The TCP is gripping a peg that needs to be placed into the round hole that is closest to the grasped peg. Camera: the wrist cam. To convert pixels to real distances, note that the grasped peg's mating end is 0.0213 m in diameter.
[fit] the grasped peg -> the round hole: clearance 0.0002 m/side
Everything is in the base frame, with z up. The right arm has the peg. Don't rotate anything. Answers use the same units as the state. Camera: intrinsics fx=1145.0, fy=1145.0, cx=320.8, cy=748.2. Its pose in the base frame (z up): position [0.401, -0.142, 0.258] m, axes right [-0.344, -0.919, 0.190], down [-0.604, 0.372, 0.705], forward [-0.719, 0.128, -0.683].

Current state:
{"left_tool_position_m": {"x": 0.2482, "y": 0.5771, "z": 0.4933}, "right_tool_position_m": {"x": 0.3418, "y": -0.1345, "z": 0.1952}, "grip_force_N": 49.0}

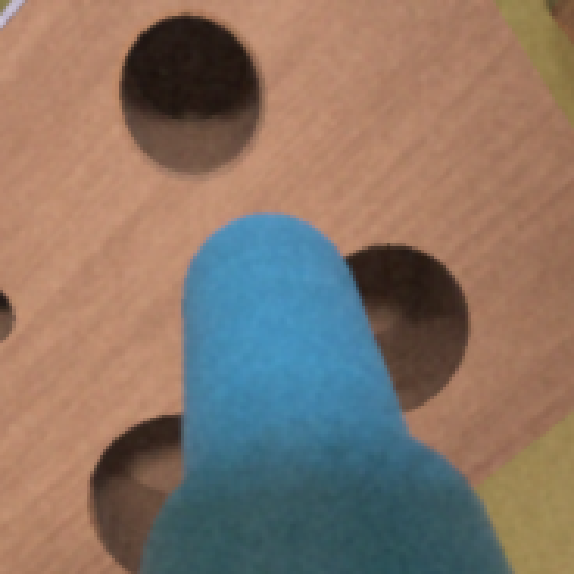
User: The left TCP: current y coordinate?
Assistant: 0.5771
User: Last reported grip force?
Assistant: 49.0 N
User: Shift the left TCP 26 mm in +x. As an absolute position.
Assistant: {"x": 0.2742, "y": 0.5771, "z": 0.4933}
